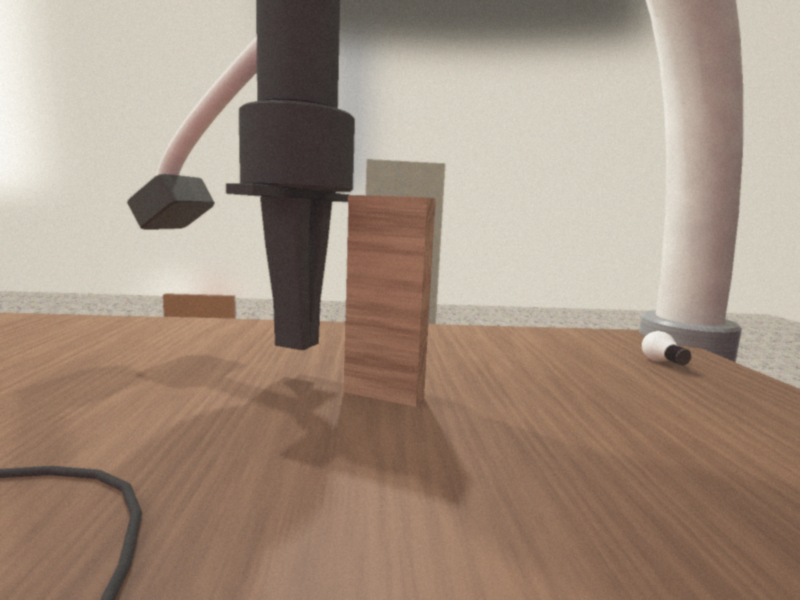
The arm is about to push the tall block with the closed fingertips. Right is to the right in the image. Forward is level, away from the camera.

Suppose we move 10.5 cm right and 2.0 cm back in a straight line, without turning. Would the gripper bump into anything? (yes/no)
yes
